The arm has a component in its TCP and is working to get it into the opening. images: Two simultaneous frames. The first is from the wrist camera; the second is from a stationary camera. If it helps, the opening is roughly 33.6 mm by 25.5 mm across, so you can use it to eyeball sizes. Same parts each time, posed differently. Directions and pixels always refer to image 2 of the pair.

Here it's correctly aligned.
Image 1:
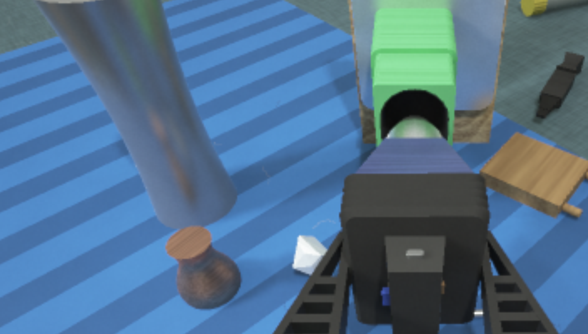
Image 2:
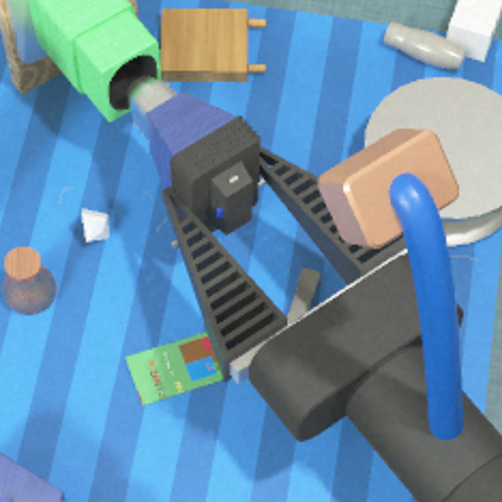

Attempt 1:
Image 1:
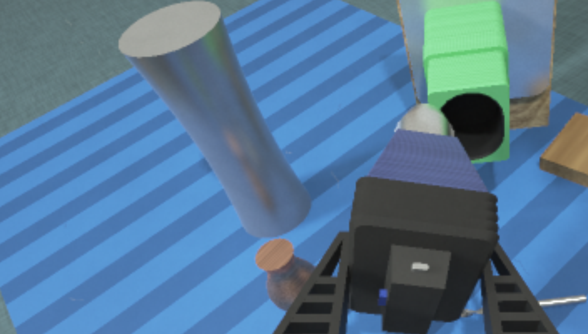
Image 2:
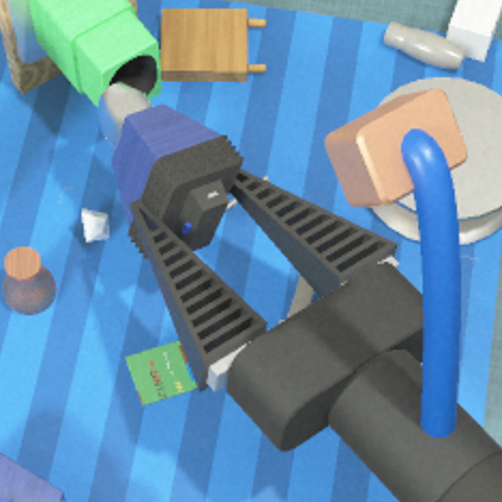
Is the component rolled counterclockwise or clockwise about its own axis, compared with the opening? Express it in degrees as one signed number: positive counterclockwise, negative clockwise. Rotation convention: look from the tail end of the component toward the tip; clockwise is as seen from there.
-17
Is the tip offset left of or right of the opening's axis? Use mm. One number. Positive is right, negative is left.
-12.1
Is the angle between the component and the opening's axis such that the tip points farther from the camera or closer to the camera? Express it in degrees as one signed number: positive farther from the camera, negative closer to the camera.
-2
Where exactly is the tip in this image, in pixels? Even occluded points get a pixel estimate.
[111, 97]
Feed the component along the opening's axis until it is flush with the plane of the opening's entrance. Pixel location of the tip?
[99, 83]
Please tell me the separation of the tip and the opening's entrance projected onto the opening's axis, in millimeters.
9.7

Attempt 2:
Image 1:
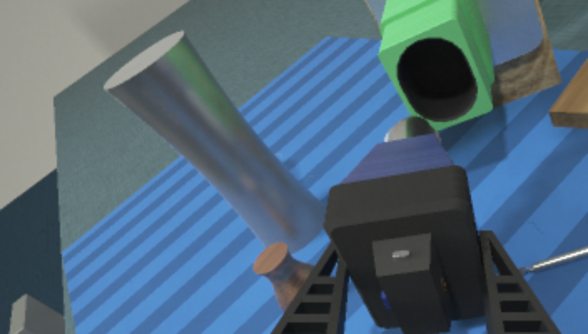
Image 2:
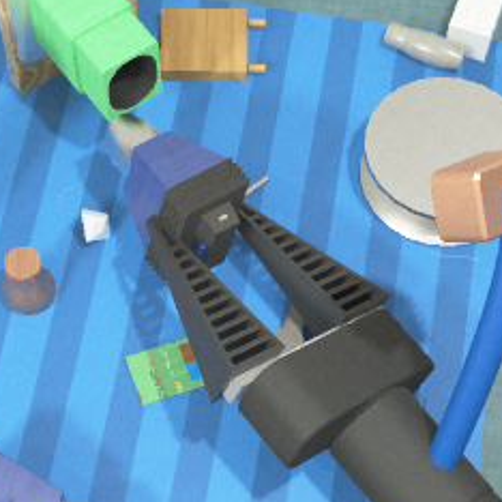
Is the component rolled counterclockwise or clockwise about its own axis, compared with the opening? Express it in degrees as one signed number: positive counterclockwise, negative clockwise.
-14
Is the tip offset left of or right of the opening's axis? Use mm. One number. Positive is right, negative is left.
-19.1
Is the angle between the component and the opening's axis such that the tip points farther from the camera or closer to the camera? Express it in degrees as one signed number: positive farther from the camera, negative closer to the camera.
-4
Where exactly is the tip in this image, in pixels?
[117, 127]
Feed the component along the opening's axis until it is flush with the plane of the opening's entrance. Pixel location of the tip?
[107, 115]
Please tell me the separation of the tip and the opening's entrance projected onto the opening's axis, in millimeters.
8.4

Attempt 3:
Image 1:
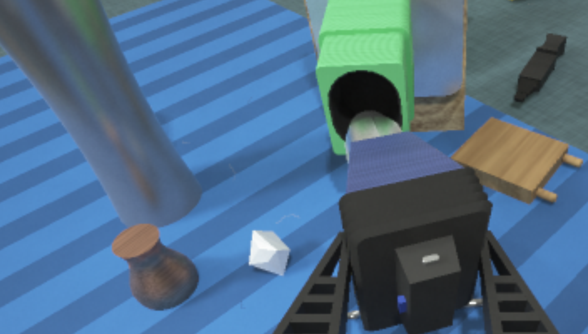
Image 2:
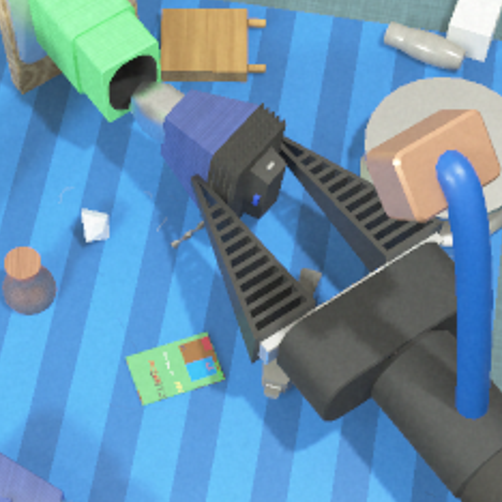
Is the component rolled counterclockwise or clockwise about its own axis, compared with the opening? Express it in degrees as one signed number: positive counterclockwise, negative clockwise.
-3
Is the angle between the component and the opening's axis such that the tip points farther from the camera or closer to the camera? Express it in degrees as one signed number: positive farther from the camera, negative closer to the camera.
-11
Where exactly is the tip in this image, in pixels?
[139, 95]
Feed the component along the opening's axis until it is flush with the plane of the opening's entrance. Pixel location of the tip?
[134, 89]
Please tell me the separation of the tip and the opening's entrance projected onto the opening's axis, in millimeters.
4.3

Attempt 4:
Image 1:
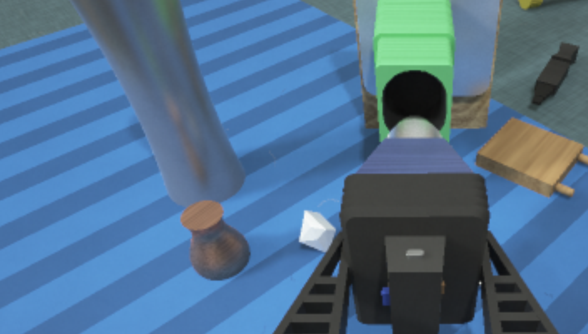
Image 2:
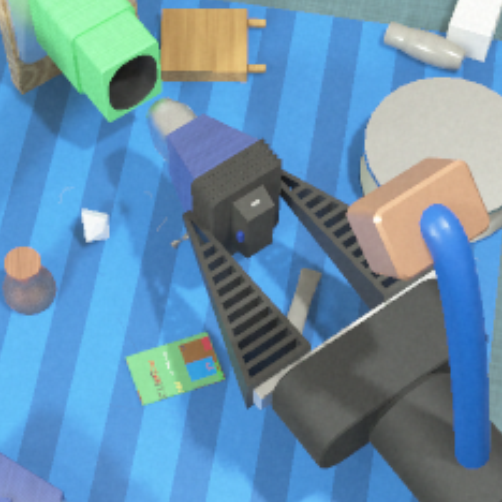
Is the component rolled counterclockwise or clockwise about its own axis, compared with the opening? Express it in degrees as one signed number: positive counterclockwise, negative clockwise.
0
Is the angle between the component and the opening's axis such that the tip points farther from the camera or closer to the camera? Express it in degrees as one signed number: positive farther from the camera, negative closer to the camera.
0
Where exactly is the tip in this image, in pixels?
[158, 112]
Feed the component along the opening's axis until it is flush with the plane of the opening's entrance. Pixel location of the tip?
[132, 81]
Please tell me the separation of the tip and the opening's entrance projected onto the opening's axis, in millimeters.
21.6

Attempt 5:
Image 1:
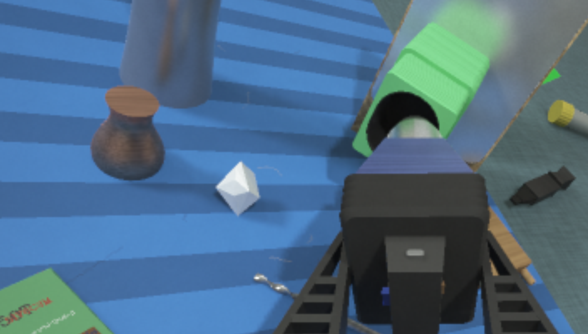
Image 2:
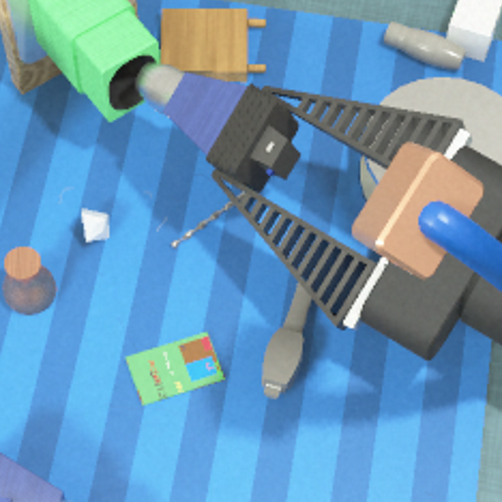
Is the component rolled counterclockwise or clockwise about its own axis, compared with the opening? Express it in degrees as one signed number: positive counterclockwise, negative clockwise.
26
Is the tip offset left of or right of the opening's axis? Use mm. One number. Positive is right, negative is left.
6.2
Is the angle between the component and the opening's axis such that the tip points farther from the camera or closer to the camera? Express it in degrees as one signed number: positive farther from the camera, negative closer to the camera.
-8
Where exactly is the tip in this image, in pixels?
[145, 77]
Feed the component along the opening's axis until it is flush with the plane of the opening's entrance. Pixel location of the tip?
[142, 73]
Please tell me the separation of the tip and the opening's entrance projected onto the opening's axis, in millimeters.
2.9
